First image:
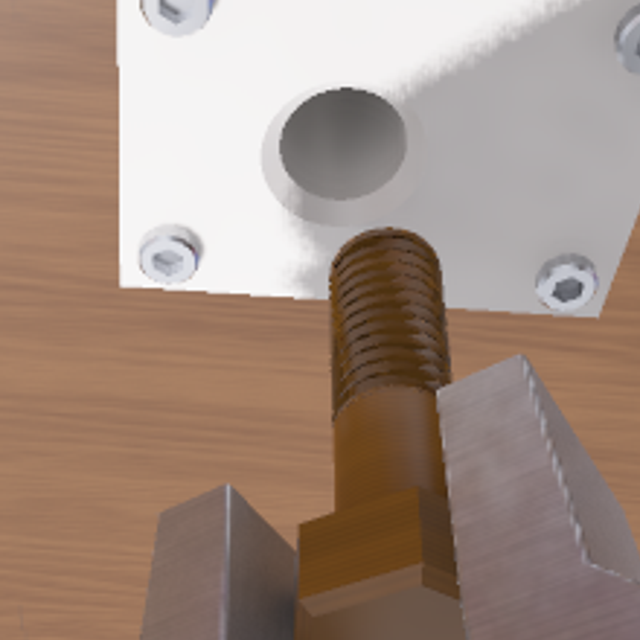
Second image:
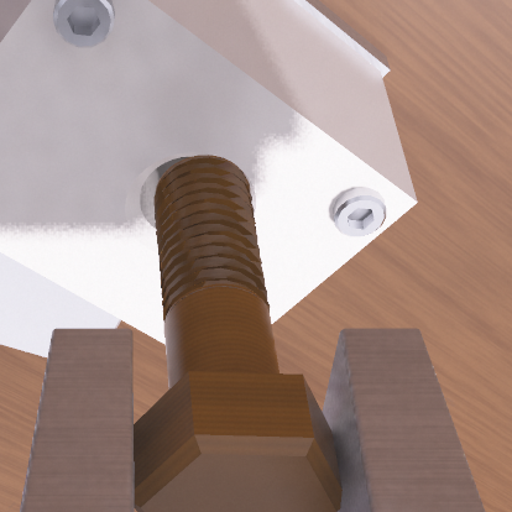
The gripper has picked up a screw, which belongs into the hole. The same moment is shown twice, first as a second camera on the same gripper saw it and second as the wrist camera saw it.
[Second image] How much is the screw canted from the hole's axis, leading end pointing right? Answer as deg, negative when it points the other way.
-1

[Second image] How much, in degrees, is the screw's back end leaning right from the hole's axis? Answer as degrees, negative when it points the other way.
1

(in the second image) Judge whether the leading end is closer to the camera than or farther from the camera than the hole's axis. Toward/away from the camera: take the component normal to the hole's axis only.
Closer

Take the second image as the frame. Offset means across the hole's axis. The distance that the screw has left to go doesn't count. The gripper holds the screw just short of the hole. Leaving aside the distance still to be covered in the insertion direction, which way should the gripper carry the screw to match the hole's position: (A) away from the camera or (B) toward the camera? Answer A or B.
A
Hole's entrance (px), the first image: (343, 157)
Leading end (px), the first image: (384, 270)
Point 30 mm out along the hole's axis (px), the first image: (356, 355)
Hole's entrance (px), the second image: (190, 208)
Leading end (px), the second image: (201, 193)
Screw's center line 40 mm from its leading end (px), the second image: (231, 443)
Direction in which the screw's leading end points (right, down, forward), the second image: [-0.03, -0.78, 0.62]
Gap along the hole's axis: 0.9 cm
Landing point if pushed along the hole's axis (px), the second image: (197, 151)
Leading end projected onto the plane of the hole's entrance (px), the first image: (380, 219)
